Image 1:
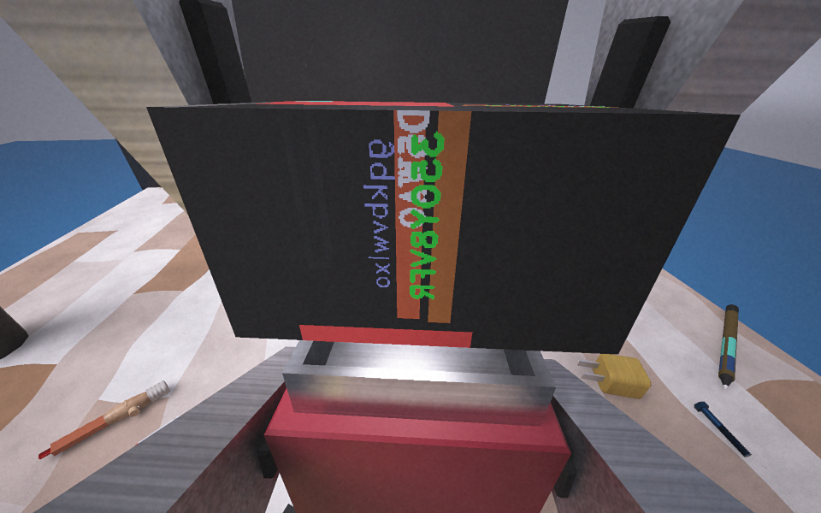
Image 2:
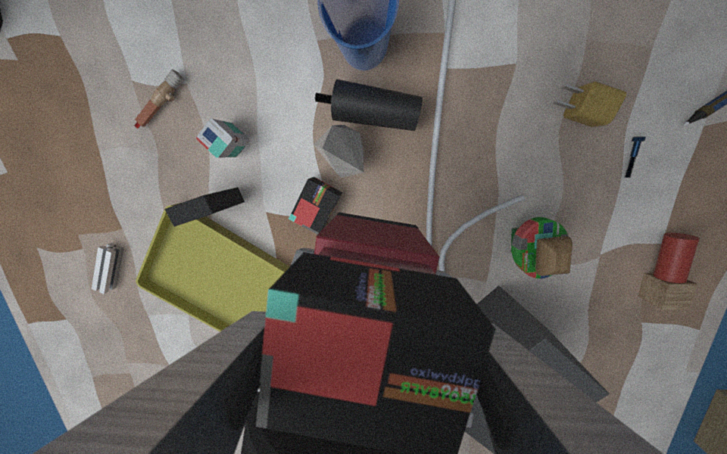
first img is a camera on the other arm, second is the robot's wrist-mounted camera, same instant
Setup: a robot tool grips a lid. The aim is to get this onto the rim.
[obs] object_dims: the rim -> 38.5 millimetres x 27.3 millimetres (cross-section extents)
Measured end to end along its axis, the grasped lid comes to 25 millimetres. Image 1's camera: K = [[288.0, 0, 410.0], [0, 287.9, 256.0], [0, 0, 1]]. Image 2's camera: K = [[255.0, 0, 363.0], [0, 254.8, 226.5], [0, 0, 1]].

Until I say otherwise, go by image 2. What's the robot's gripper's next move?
It's lined up and straight, so push it straight on.

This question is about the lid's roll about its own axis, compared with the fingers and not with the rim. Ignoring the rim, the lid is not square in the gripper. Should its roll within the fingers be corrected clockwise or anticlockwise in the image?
Anticlockwise

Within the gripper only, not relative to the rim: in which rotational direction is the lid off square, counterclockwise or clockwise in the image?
Clockwise

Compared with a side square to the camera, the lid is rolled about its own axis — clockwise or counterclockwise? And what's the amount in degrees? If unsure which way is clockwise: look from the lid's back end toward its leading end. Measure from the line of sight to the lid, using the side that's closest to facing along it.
7 degrees clockwise

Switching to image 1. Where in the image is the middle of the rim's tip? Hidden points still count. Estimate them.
x=419, y=315

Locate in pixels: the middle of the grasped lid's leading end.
x=423, y=271

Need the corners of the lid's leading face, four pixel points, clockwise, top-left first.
x=323, y=227, x=527, y=234, x=617, y=356, x=236, y=339

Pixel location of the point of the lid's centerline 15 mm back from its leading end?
x=426, y=182

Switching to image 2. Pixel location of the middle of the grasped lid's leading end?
x=370, y=316

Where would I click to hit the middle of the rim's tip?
x=369, y=302

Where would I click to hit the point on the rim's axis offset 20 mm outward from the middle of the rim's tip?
x=367, y=340

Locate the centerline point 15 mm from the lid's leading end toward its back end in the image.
x=368, y=349

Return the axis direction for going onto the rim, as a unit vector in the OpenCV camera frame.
[0.05, -0.20, 0.98]

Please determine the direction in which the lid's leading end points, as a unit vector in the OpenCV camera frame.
[0.05, -0.20, 0.98]

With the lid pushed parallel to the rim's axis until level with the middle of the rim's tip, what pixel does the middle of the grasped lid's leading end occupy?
x=370, y=301

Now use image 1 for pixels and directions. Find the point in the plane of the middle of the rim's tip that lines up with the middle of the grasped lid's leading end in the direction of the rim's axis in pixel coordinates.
x=421, y=313
